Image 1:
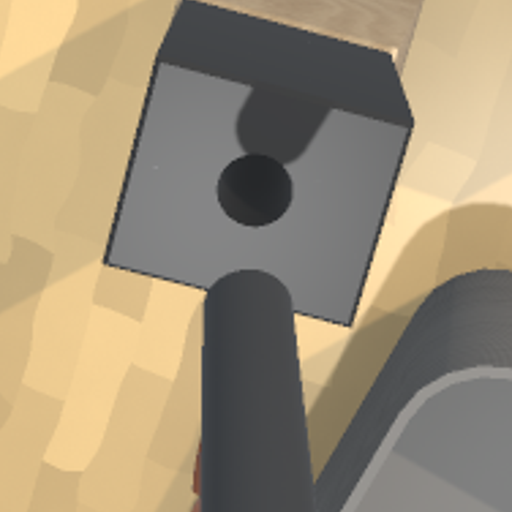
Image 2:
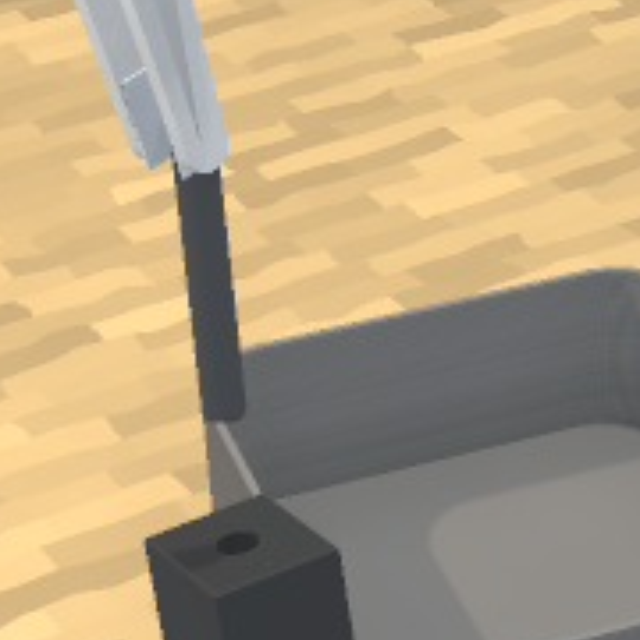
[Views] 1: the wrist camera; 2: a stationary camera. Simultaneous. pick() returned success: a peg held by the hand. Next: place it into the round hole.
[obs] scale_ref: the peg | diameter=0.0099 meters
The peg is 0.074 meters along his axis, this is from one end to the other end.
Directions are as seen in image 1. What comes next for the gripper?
Swing the peg's tail end 4 deg to the left and 7 deg nearer to the camera, pivoting on its tip. Move the peg 0.003 m nearer to the camera. Then push it straight in.
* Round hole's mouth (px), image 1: [255, 190]
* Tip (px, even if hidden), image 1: [247, 303]
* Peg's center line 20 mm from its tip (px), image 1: [253, 414]
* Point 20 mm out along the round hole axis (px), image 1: [250, 247]
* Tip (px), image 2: [225, 417]
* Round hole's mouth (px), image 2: [237, 543]
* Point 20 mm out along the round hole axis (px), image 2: [223, 462]
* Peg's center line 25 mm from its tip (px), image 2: [212, 307]
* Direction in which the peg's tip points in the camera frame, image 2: [0.09, 0.97, 0.23]
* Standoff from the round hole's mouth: 0.030 m
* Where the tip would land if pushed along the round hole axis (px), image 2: [246, 537]
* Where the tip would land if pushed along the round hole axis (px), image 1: [255, 209]
